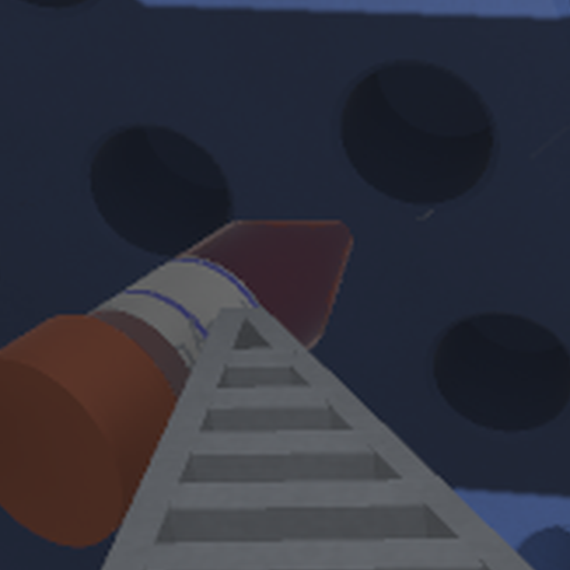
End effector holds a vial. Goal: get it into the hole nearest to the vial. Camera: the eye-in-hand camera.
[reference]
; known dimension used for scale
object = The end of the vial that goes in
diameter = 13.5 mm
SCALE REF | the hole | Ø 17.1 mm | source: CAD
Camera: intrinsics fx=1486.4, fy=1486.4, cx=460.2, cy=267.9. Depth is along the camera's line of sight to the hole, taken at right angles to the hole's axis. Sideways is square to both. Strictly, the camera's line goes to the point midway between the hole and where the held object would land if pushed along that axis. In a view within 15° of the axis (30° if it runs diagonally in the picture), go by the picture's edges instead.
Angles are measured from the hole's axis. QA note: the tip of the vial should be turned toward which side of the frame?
Left
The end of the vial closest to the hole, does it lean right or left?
It leans right.
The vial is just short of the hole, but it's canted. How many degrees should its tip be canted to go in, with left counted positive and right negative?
+18°
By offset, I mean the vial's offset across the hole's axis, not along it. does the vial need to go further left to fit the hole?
no
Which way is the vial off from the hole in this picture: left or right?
left
